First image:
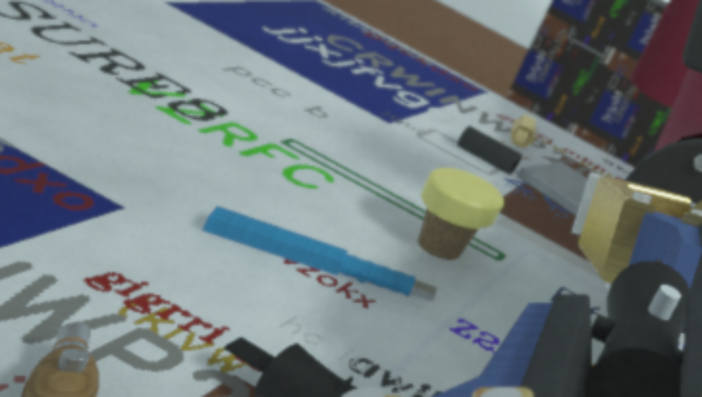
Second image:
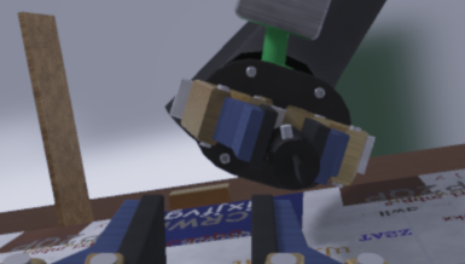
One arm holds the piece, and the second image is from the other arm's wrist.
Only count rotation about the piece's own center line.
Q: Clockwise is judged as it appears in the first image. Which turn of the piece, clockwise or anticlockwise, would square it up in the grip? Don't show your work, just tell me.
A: Anticlockwise
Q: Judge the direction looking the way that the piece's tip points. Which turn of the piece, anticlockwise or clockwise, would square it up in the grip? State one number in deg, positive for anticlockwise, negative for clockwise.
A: 27
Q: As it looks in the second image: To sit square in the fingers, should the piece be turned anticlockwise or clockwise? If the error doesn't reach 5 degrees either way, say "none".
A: Clockwise
